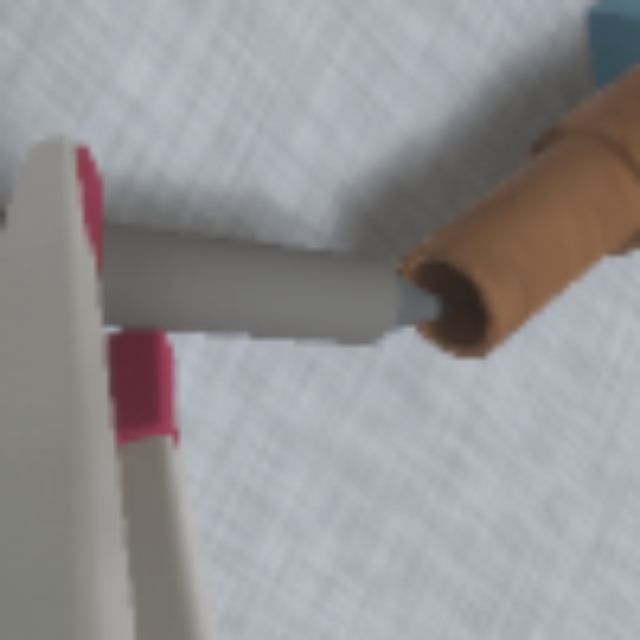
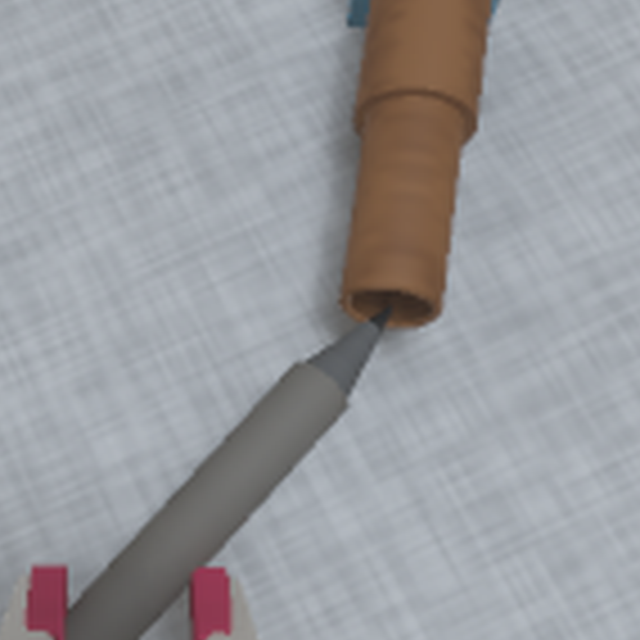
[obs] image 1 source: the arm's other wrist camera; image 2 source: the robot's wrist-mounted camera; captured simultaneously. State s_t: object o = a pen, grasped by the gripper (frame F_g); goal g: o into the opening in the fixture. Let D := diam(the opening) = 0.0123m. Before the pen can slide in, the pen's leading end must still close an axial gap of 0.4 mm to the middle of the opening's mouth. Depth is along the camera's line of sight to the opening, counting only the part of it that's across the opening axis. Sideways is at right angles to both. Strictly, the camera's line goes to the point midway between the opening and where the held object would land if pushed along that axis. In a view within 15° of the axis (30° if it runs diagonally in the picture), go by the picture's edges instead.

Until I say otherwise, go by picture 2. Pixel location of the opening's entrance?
(389, 309)

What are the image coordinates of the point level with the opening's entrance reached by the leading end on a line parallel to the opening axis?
(391, 306)

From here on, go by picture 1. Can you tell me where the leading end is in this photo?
(449, 308)

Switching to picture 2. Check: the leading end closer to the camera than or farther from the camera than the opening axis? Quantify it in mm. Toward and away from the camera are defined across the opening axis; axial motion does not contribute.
1.0 mm closer

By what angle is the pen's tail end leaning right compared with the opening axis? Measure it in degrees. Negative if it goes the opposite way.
-32

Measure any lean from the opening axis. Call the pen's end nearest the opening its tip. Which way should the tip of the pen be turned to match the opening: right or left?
Left

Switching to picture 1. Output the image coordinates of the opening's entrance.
(445, 305)

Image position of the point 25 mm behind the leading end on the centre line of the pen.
(316, 295)

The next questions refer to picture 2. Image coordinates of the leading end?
(390, 309)

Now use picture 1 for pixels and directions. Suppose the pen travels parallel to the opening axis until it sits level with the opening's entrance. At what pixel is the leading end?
(451, 307)

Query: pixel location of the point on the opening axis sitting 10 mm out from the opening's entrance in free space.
(396, 344)

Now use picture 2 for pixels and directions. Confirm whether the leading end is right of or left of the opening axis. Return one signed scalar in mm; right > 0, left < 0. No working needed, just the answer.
0.1

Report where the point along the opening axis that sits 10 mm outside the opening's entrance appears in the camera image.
(382, 369)
